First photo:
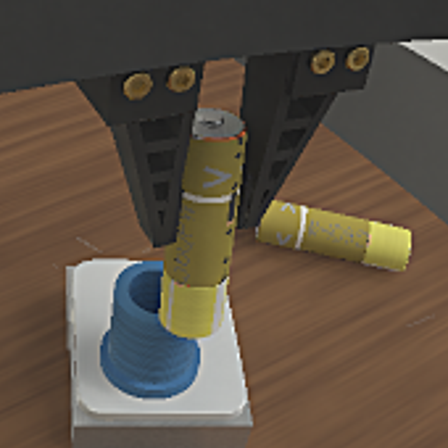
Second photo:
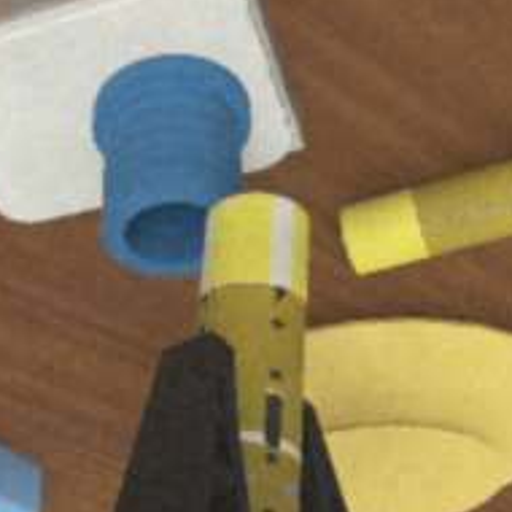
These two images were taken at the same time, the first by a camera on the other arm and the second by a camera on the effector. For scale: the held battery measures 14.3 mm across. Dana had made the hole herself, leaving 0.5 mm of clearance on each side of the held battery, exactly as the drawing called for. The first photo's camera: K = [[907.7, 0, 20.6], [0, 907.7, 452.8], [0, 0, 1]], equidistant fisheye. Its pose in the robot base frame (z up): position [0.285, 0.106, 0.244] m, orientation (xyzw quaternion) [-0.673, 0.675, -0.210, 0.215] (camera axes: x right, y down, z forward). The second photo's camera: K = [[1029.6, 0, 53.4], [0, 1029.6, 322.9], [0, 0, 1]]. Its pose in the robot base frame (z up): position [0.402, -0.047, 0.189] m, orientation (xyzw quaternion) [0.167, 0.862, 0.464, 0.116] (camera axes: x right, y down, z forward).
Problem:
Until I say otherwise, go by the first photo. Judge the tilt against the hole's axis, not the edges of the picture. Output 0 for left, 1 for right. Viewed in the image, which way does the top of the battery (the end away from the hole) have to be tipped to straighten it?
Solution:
1
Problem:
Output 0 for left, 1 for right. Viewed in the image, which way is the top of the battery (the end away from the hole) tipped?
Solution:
0
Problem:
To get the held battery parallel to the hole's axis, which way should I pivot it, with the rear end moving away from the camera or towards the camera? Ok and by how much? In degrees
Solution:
Towards, 7 degrees
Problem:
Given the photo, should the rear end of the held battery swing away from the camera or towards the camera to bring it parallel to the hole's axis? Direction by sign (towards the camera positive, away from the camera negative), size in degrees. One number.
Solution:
7
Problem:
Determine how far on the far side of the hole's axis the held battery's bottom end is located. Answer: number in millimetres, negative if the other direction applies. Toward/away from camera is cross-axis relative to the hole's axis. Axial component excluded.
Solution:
-12.5
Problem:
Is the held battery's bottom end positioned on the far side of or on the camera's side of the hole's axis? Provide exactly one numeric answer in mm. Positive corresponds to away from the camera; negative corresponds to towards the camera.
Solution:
-12.5
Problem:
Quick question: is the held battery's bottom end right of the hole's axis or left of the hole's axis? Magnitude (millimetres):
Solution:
Right, 8.2 mm
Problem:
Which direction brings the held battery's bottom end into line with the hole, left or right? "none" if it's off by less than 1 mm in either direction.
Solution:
Left
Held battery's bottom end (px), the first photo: (190, 319)
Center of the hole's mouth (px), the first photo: (159, 291)
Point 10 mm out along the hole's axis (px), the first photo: (164, 261)
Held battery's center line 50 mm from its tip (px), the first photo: (210, 122)
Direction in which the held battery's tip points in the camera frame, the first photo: [0.04, 0.67, 0.74]
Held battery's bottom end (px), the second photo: (257, 221)
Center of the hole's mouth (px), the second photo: (173, 234)
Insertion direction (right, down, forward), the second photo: [0.05, -0.84, 0.54]
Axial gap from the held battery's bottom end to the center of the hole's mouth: 5.1 mm
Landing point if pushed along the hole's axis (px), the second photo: (255, 193)
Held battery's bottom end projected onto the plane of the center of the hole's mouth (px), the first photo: (187, 334)
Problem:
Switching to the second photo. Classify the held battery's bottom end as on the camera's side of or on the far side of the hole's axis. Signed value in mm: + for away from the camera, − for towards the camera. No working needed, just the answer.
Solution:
-8.4
